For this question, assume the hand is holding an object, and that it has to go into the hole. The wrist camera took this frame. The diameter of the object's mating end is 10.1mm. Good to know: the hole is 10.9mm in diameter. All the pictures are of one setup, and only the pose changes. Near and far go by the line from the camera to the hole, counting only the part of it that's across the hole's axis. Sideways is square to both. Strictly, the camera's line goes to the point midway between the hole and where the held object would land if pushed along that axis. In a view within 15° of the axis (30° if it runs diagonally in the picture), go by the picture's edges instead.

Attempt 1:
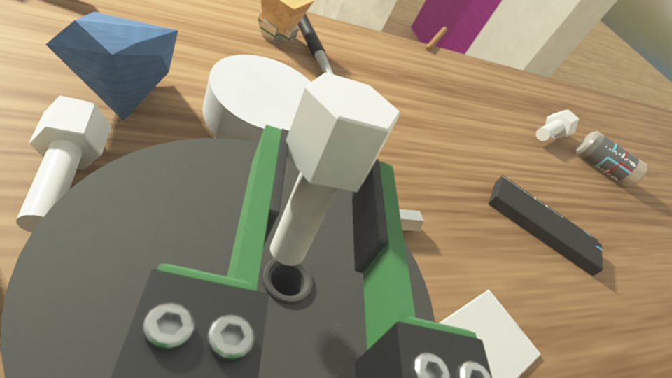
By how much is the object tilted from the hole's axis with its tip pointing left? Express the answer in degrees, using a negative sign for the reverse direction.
-4
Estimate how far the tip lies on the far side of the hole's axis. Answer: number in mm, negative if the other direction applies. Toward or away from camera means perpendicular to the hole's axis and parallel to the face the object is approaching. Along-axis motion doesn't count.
-2.2
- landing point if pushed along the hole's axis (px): (273, 275)

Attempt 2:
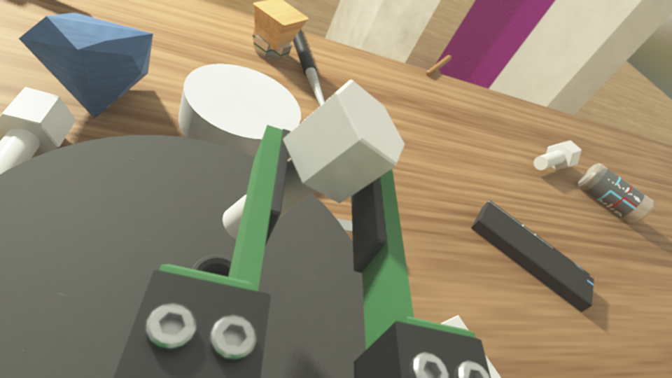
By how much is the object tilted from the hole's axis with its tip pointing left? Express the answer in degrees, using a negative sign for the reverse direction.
+22
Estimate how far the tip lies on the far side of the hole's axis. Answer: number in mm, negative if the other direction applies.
+5.5
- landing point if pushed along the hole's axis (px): (224, 262)

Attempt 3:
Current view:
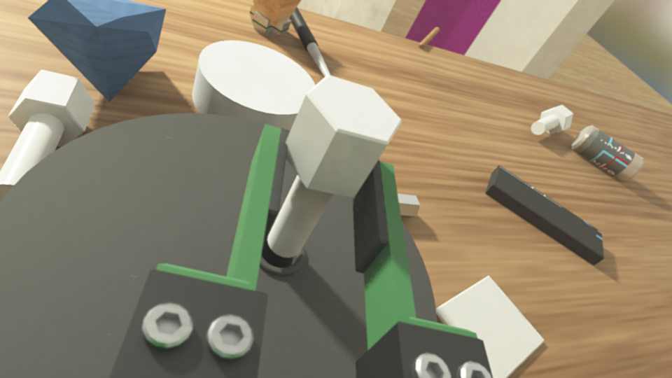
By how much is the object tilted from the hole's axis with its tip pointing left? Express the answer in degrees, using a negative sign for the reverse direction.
0
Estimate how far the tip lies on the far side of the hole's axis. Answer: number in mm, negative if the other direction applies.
+0.3
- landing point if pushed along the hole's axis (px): (281, 249)

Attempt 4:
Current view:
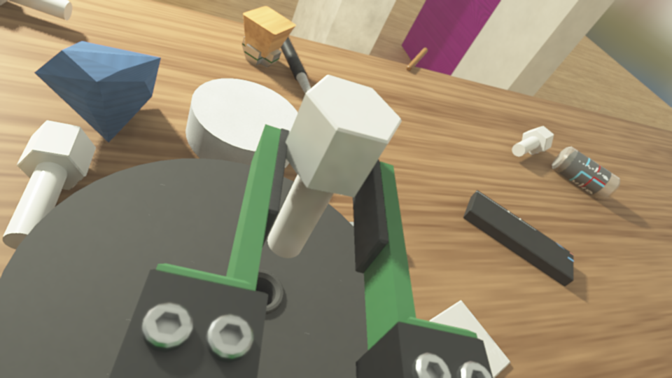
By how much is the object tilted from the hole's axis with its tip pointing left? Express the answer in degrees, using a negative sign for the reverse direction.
0
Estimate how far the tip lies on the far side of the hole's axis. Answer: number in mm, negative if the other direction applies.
0.0
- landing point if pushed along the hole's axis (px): (260, 289)
